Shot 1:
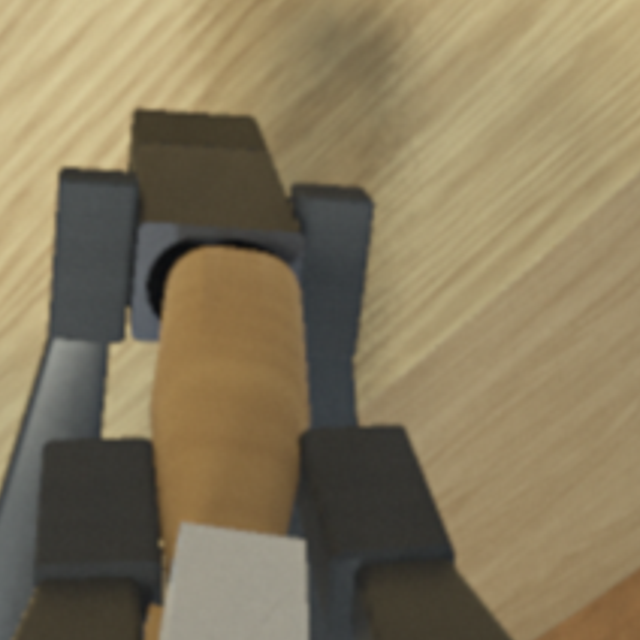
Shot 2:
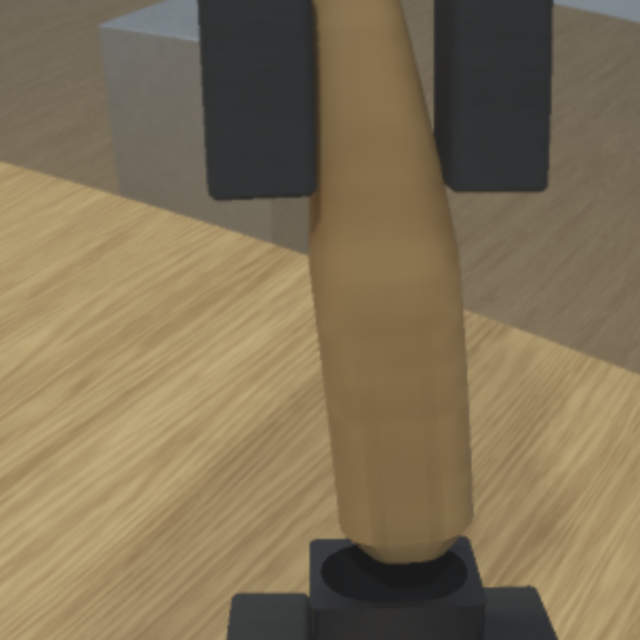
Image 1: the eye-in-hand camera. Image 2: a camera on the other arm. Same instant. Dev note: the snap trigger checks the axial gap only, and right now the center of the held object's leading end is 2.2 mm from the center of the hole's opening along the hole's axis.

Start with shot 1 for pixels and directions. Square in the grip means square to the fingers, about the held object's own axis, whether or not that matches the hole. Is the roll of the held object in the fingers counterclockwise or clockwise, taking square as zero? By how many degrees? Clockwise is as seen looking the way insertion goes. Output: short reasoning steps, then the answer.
Across its leading end, its midline runs from (195, 276) to (272, 288)
Square in the fingers, that would run from (195, 282) to (273, 282)
So it's rolled about 9° clockwise
Final answer: Clockwise, 9°
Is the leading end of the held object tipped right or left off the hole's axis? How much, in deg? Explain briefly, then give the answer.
Leading end at (234, 282)
50 mm back along its center line: (225, 488)
If it were straight, that would be at (278, 483)
The difference has a component of 52.3 px left
At about 11.06 px/mm, that's 52.3 / 11.06 = 4.7 mm
Its tail end leans asin(4.7 / 50) = 5° that way, so its leading end points right
Final answer: Right, 5°
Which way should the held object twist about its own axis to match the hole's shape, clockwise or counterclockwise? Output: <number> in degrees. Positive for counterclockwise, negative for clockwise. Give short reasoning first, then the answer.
Across its leading end, its midline runs from (195, 276) to (272, 288)
Matched to the hole, that would run from (195, 278) to (272, 286)
So it's rolled about 3° clockwise
Final answer: +3
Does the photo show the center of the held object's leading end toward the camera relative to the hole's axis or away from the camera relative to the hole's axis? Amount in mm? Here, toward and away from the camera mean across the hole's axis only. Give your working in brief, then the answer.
Shot 1: leading end at (234, 282), hole at (216, 288)
Shot 2: leading end at (408, 547), hole at (394, 570)
Let g be the gap along the axis, d the offset away from shot 1's camera, and s the offset to the right in shot 1
s ≈ 2.2 mm
In shot 1 it looks -0.3 mm out along the axis: 0.37 g + 0.93 d - 0.02 s = -0.3
In shot 2 it looks 2.9 mm out along the axis: 0.85 g - 0.49 d + 0.21 s = 2.9
Solving: g = 2.2 mm, d = -1.2 mm
Final answer: Toward, 1.2 mm
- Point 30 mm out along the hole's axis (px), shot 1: (236, 393)
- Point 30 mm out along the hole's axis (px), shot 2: (399, 333)
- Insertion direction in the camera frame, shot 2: [0.06, 0.90, 0.42]
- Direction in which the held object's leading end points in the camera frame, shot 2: [0.15, 0.89, 0.43]
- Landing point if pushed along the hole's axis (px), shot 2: (407, 562)
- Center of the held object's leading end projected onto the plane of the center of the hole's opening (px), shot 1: (232, 275)
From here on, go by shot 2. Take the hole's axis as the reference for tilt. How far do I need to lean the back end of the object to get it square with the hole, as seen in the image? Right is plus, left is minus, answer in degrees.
5°
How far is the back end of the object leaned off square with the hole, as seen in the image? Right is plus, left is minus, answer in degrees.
-5°
